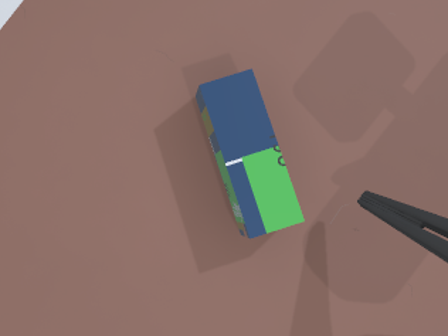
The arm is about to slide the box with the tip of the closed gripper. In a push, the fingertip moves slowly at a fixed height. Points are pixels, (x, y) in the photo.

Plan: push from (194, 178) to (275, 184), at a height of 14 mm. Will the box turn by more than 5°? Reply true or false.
true
